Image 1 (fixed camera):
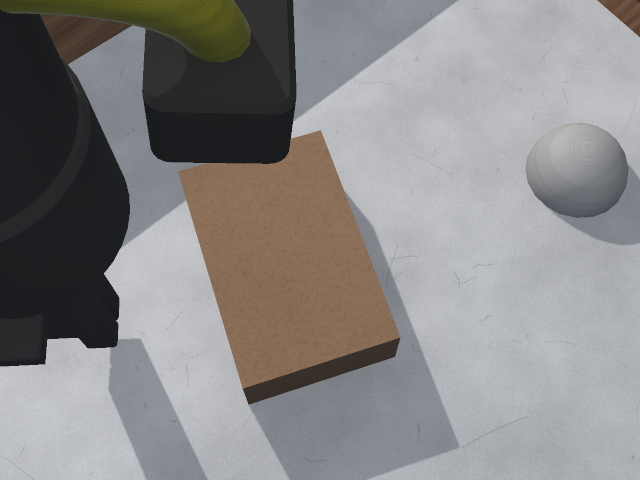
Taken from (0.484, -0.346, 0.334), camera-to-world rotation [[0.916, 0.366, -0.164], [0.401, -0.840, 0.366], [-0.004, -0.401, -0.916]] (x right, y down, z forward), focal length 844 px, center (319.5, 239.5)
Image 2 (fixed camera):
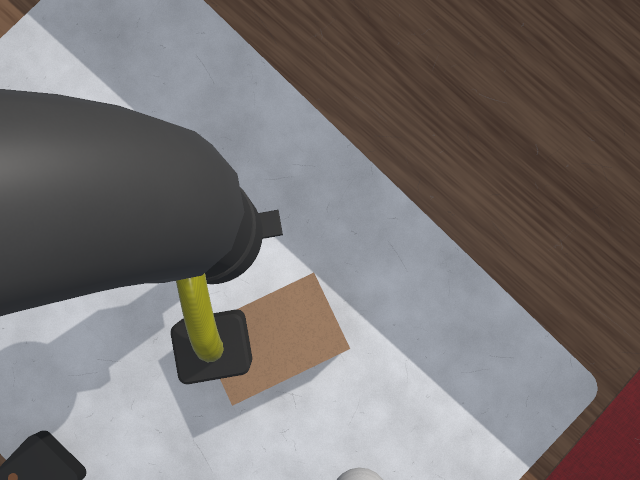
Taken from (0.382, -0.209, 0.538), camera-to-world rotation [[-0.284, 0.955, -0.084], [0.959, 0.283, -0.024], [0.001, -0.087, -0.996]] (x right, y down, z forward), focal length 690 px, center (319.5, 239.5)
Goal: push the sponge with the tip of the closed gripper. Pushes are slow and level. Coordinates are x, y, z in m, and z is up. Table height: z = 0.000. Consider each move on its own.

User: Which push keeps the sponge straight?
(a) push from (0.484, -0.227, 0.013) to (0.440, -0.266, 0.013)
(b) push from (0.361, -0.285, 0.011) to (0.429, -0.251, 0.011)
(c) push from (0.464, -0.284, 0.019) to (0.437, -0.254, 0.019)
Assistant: (c)

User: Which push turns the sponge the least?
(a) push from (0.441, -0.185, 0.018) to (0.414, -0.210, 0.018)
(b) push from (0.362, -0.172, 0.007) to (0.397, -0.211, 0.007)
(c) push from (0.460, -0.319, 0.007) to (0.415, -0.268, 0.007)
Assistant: (b)
